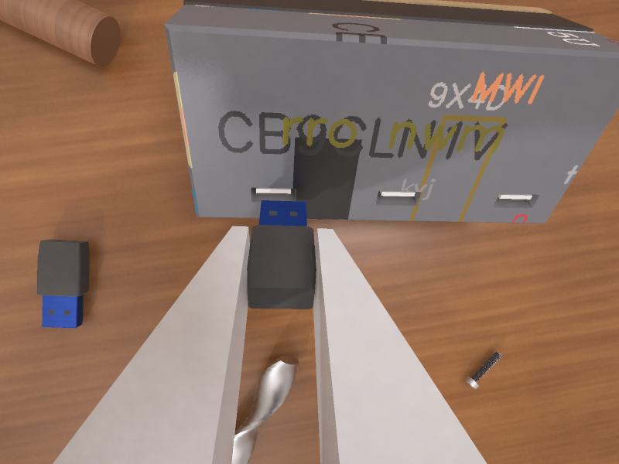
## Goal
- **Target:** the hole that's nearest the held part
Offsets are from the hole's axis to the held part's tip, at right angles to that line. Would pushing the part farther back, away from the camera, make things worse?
Yes
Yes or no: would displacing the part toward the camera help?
Yes
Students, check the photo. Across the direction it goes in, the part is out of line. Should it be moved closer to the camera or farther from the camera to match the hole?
Closer
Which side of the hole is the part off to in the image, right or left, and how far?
Right, 2.8 mm
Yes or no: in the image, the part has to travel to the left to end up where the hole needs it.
Yes
